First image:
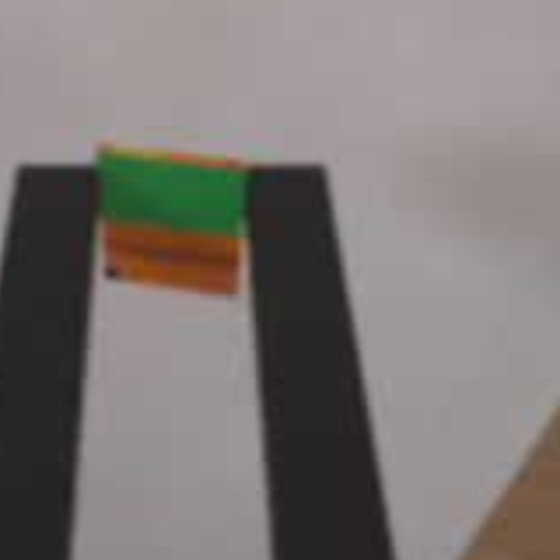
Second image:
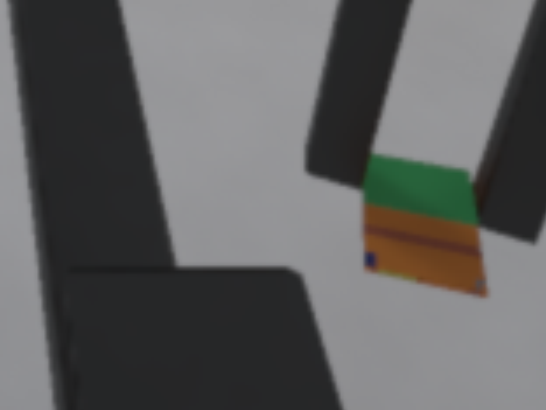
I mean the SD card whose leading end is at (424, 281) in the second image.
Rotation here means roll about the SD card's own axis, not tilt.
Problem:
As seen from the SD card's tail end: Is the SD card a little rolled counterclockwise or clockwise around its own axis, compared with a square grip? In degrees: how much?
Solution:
Clockwise, 10°

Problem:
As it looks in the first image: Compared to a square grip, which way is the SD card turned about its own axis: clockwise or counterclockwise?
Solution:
Clockwise
